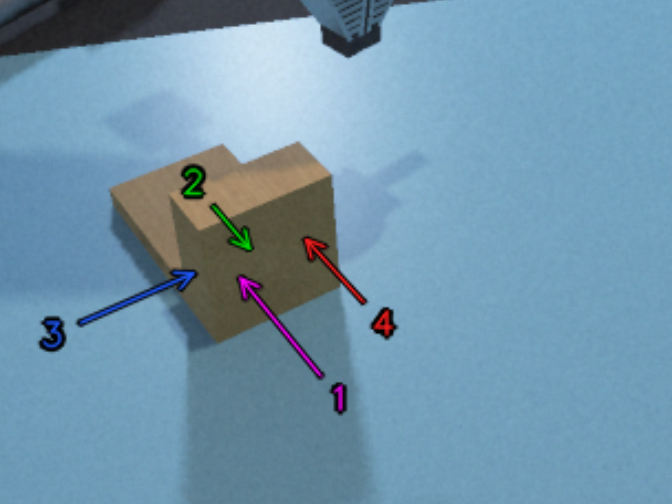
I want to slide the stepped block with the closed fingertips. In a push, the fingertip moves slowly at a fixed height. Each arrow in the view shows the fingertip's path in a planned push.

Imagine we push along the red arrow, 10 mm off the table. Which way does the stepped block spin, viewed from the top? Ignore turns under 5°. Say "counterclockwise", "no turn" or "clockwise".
counterclockwise
